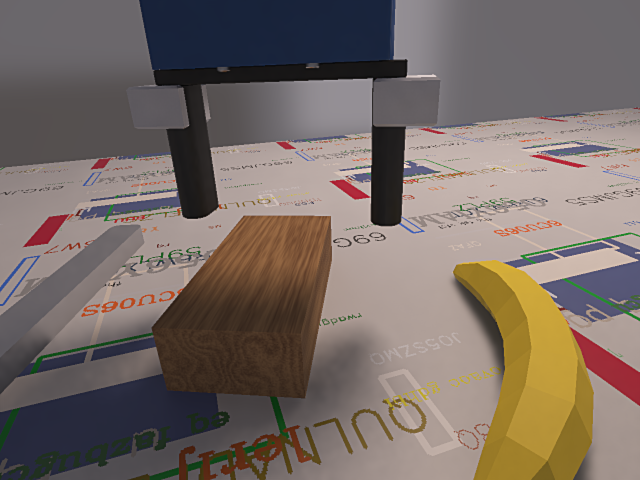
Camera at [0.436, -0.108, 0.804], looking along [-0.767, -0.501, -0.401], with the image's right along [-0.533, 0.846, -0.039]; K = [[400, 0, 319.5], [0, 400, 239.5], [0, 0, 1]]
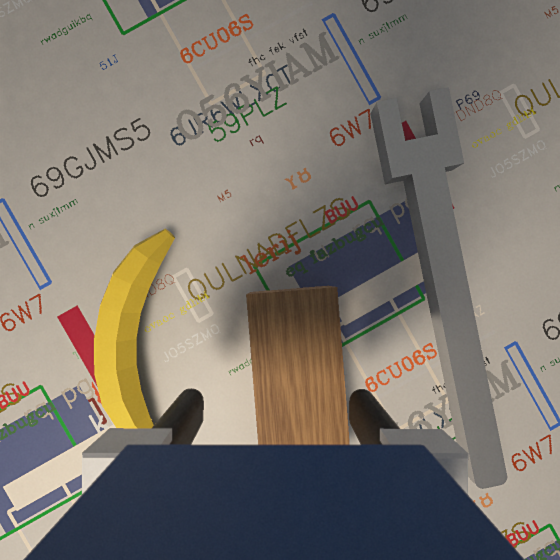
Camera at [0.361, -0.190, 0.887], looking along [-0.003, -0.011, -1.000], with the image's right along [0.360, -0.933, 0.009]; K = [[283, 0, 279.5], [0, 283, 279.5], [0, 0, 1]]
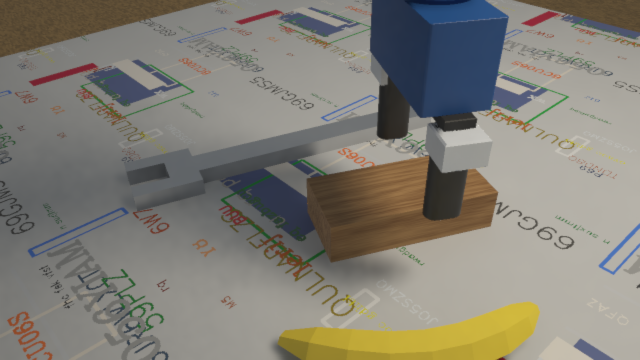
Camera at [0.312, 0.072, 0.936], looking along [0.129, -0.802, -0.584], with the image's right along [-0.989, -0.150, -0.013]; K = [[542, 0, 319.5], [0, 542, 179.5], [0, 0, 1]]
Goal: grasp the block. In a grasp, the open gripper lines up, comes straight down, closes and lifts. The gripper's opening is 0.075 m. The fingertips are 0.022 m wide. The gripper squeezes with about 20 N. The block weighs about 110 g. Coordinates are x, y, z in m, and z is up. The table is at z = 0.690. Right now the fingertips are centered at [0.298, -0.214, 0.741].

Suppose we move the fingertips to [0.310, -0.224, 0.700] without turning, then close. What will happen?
It's held firmly, and lifts cleanly.

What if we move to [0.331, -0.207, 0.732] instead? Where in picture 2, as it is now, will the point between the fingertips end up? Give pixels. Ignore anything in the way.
[286, 341]

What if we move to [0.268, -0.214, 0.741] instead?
[255, 462]
